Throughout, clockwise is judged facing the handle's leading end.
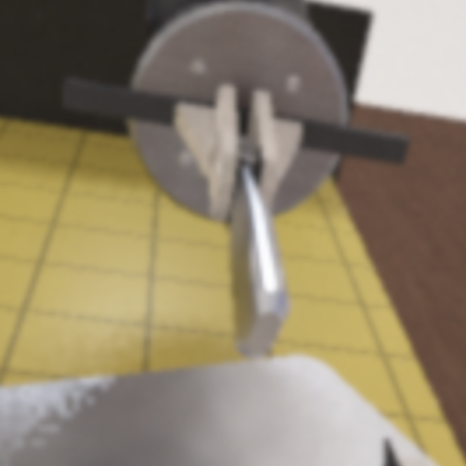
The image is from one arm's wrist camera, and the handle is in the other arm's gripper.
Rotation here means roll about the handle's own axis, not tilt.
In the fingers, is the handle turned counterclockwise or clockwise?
Clockwise
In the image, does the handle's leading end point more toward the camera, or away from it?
Toward
